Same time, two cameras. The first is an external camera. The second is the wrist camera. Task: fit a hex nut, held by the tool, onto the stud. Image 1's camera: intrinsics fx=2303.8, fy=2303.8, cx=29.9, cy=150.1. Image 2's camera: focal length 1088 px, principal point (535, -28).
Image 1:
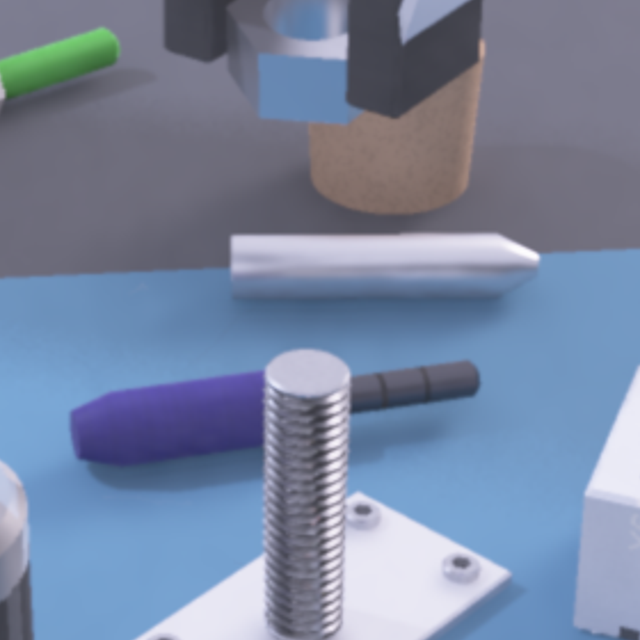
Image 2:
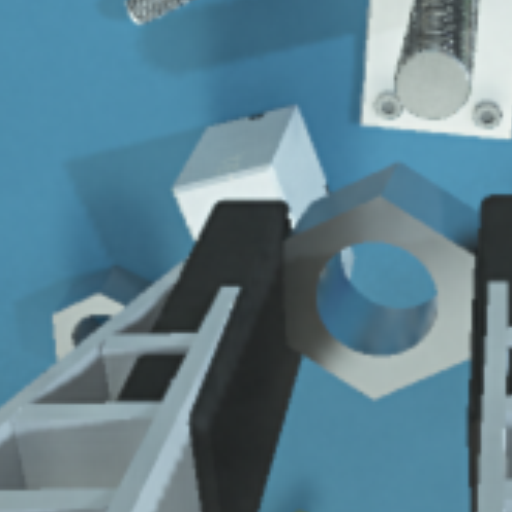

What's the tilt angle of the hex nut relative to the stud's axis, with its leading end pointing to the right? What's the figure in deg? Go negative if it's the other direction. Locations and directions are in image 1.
+1

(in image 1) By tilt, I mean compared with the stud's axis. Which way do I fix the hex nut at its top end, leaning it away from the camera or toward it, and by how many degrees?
Away from the camera, 10°

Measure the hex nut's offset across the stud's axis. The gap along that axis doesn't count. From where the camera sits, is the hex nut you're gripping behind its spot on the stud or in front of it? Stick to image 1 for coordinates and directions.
In front

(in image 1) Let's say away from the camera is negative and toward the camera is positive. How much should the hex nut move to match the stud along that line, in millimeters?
-0.9 mm
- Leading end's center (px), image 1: (312, 78)
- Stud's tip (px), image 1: (307, 370)
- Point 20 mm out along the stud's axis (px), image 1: (309, 245)
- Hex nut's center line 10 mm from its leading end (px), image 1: (313, 14)
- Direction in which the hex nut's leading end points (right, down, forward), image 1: [0.07, 0.79, 0.61]
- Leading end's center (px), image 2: (396, 255)
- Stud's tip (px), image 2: (432, 86)
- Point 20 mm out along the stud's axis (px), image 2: (421, 150)
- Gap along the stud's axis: 45.4 mm
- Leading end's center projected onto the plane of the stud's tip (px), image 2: (428, 81)
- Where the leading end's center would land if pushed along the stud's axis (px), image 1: (307, 374)

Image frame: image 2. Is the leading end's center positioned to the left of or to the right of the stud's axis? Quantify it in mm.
Left, 0.6 mm

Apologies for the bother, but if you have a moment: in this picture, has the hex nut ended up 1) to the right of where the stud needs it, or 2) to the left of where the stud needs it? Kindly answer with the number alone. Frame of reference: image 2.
2
